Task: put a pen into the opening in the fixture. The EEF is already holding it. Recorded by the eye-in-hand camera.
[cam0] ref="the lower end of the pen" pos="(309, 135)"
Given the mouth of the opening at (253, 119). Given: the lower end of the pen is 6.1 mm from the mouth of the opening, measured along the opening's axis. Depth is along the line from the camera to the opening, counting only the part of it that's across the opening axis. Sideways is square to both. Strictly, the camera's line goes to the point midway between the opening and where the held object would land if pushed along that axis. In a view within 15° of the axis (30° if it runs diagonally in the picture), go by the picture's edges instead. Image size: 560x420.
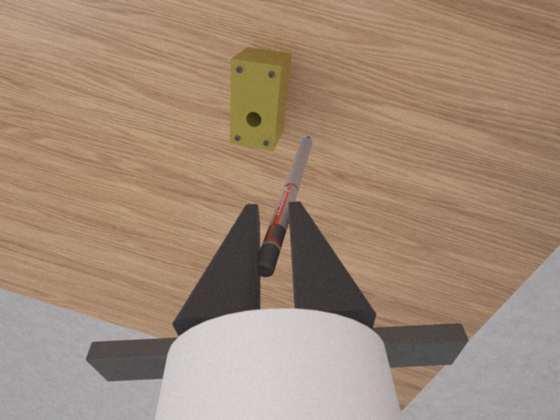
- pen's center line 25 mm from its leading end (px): (303, 152)
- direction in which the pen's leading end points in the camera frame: [0.20, -0.56, 0.81]
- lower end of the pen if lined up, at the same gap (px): (251, 122)
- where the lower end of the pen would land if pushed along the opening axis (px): (310, 132)
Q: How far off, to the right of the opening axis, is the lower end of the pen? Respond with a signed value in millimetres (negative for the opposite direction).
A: 36.3
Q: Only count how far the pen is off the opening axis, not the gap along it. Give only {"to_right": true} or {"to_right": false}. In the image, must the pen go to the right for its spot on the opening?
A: {"to_right": false}
